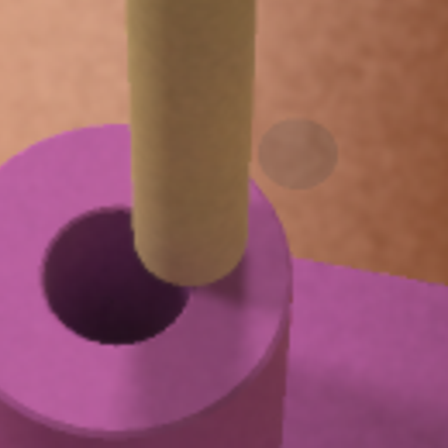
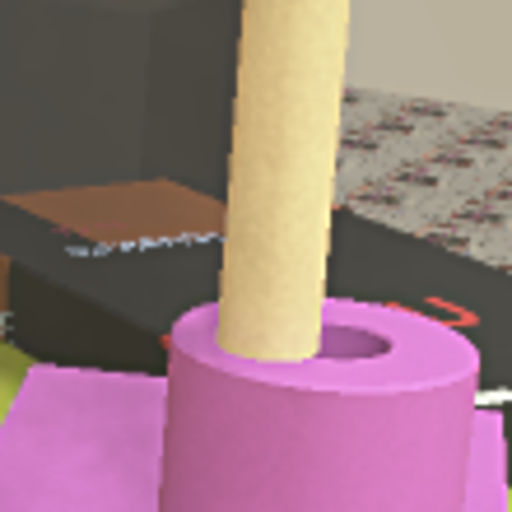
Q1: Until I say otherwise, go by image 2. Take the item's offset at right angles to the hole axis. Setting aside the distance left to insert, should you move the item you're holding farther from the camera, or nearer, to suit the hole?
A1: Farther

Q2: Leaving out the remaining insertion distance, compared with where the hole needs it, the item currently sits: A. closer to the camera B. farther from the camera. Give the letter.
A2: A

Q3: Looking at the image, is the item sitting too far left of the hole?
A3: Yes
